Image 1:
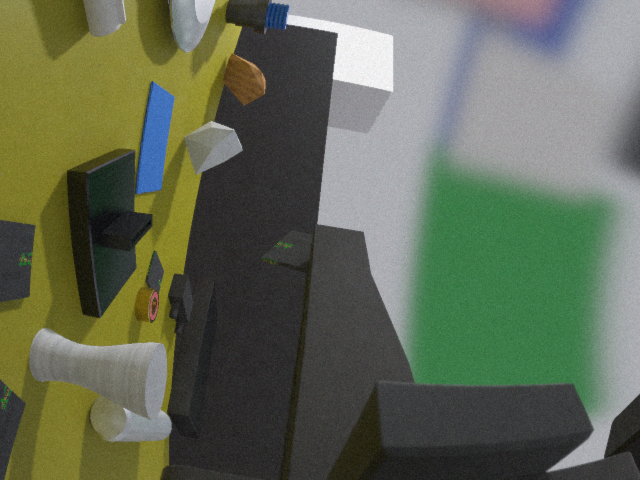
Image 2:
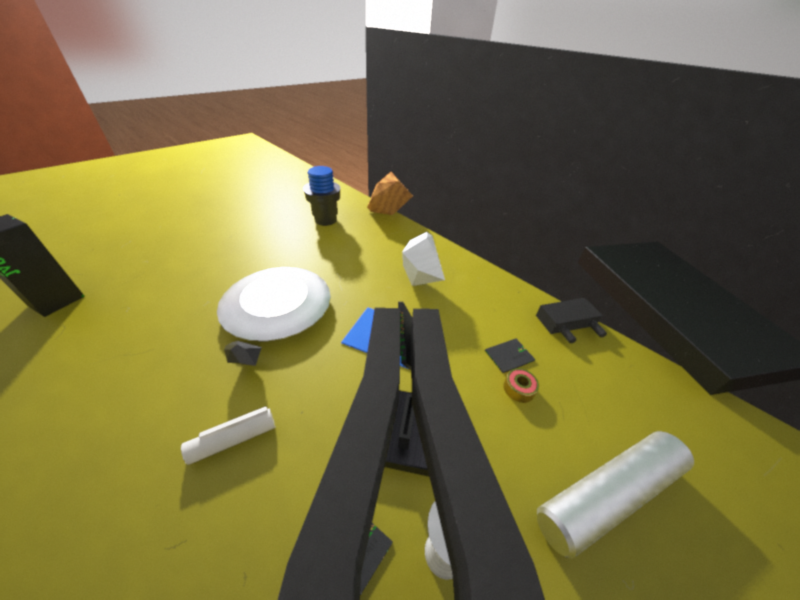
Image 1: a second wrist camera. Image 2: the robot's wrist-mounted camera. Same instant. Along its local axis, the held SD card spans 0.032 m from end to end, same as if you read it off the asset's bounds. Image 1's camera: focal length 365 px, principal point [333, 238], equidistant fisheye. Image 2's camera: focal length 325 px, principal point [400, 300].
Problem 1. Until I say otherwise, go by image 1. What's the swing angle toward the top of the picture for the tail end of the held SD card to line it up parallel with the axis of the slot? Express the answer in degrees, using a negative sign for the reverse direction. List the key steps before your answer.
Leading end at [277, 244]
10 mm back along its center line: [297, 249]
If it were straight, that would be at [300, 247]
The difference has a component of 2.2 px toward the bottom of the picture
At about 2.34 px/mm, that's 2.2 / 2.34 = 0.9 mm
Its tail end leans asin(0.9 / 10) = 5° that way, so its leading end points toward the top of the picture
So: 5

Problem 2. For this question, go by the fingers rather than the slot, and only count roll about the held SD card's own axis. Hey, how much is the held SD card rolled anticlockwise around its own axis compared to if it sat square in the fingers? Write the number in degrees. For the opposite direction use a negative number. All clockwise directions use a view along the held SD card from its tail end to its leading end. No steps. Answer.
3

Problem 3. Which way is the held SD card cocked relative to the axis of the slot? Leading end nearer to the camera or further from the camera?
further

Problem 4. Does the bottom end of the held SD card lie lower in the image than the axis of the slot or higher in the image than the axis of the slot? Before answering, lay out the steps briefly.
Leading end at [277, 244], slot at [141, 231]
Gap along the axis ≈ 61.6 mm
Pushed straight in, it lands at [142, 227]
Its miss has a component of 4.5 px toward the top of the picture
Scale that way ≈ 2.26 px/mm
Offset = 4.5 / 2.26 = 2.0 mm
So: higher

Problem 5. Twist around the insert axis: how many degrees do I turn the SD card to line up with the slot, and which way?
11°, clockwise

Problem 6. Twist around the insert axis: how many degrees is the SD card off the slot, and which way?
11°, counterclockwise
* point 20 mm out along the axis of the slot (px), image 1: [183, 237]
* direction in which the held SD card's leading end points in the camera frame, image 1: [-0.91, -0.19, 0.38]
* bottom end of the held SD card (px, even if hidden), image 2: [413, 346]
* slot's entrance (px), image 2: [408, 414]
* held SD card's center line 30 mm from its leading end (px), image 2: [402, 332]
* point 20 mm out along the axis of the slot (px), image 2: [410, 396]
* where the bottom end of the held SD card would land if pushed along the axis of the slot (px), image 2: [406, 412]

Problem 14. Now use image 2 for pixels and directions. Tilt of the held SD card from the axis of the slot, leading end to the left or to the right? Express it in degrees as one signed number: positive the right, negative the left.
9

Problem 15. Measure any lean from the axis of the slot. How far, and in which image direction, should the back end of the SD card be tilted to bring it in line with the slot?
9° to the right
